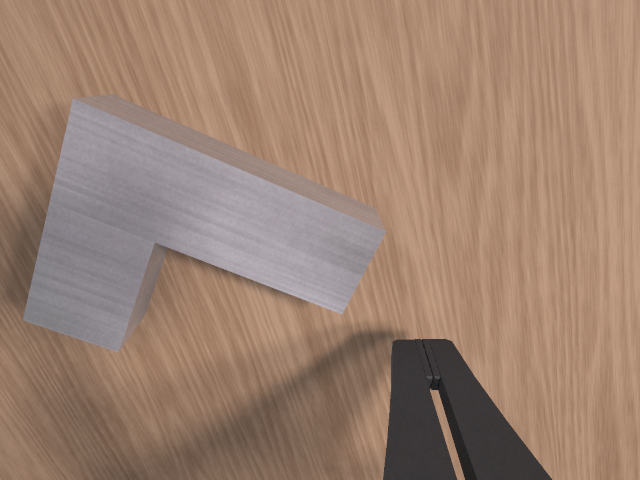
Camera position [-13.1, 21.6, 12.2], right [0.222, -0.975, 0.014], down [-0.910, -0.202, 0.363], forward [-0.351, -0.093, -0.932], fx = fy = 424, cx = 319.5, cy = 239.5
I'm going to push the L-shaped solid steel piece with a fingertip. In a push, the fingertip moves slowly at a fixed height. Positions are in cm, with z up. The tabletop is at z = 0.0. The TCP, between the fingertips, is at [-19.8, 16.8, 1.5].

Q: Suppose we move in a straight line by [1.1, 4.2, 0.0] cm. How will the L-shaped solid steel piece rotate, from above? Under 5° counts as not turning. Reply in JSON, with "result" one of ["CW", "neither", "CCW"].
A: {"result": "neither"}

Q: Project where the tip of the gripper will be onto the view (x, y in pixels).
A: [290, 285]
